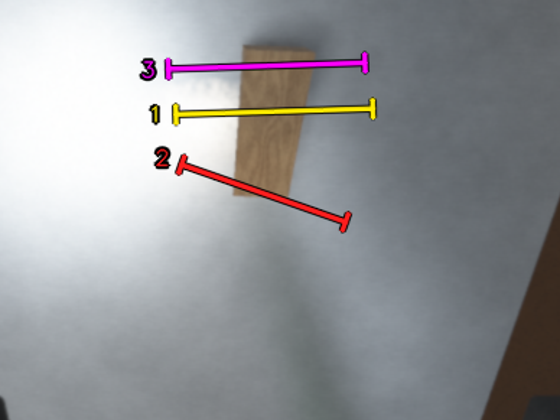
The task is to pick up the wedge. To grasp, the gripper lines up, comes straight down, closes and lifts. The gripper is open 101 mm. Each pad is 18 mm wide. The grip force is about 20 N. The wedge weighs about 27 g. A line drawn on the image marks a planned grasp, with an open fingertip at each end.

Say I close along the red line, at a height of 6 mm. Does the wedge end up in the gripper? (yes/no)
no
